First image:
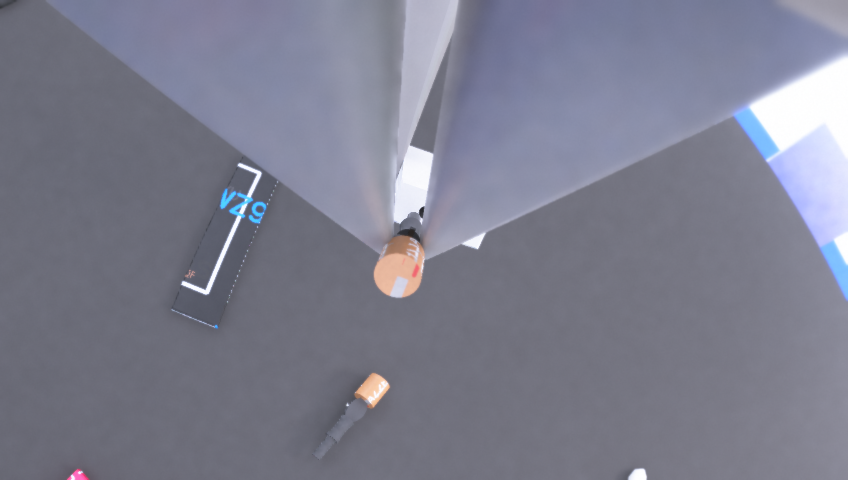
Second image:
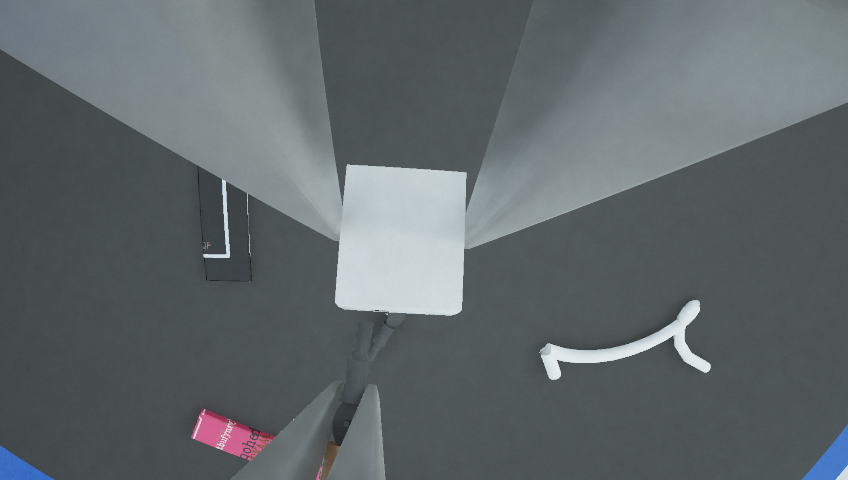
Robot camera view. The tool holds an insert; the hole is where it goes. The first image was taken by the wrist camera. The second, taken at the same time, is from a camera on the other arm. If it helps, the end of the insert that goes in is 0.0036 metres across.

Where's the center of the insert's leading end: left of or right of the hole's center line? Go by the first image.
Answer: Left
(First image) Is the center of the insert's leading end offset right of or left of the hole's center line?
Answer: Left
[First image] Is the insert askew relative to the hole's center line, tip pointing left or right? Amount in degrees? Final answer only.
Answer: Right, 3.4°
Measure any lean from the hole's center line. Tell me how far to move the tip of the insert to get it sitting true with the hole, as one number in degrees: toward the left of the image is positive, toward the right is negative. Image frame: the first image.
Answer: 3.4°
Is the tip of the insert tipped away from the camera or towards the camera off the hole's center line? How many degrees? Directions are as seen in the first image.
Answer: Away, 9.6°
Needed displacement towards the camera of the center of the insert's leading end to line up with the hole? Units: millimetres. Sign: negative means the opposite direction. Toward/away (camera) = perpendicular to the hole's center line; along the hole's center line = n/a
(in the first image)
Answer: 0.3
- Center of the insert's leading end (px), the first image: (413,218)
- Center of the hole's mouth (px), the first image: (426,212)
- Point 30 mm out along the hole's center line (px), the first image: (427,272)
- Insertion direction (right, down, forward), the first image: [0.00, -0.47, 0.88]
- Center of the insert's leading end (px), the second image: (366,321)
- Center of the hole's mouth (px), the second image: (379,310)
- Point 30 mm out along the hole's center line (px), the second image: (373,440)
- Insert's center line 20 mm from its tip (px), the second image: (350,407)
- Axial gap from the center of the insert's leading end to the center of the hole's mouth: 2.7 mm
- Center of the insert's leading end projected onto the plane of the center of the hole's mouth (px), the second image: (366,310)
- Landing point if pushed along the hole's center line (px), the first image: (414,213)
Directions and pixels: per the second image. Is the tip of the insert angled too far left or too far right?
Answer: Too far right
